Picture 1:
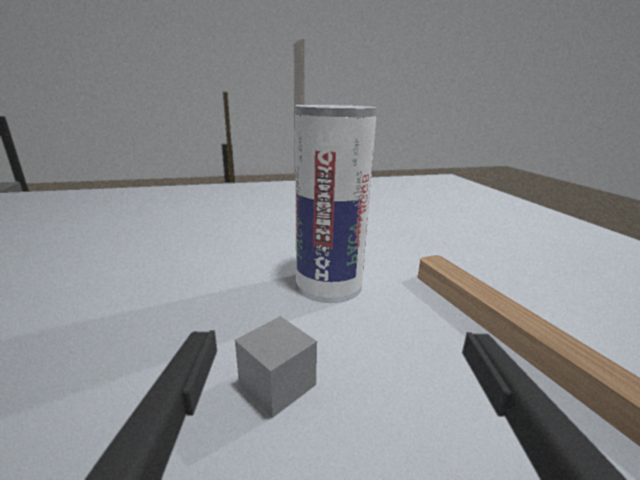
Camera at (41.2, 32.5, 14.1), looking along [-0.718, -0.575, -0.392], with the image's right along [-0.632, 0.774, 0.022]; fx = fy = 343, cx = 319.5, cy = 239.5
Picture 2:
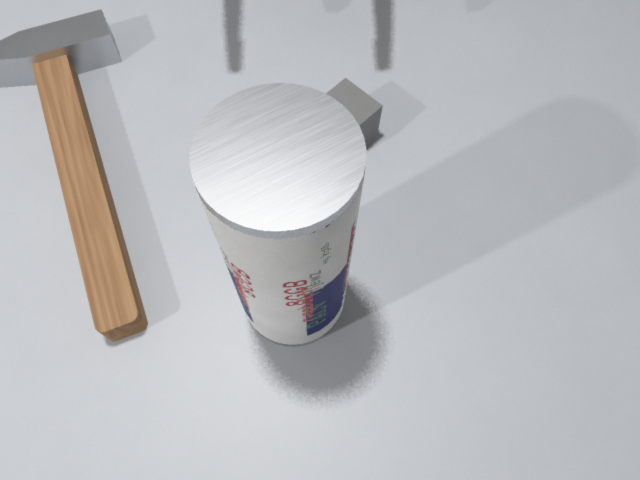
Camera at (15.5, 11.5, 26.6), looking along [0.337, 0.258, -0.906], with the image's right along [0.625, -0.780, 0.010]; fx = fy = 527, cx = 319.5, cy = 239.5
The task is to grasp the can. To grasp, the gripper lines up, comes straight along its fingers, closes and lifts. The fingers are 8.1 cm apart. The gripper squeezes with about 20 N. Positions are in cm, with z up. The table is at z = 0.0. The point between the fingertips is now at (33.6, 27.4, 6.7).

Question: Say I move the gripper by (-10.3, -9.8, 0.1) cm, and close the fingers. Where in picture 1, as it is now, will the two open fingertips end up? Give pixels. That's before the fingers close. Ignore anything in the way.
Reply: (256, 206) and (371, 208)

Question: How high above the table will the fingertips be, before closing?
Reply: 6.8 cm

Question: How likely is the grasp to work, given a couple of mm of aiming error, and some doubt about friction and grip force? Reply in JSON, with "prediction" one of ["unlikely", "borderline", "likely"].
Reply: {"prediction": "borderline"}
